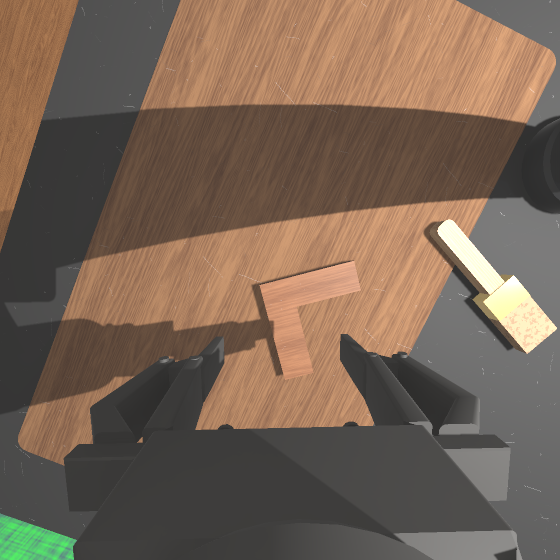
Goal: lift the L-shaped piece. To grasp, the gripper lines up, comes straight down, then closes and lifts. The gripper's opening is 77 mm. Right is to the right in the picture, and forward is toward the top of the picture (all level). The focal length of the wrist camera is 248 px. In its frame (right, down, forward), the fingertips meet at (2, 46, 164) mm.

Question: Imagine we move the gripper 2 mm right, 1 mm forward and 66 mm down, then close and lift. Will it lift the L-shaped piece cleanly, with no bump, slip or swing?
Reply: No

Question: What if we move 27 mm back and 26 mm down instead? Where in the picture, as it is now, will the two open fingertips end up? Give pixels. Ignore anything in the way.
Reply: (232, 370) and (330, 368)

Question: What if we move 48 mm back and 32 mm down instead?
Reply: (234, 392) and (328, 390)

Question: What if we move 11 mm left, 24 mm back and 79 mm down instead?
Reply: (230, 343) and (308, 341)

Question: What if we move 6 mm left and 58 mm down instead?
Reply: (230, 325) and (316, 324)
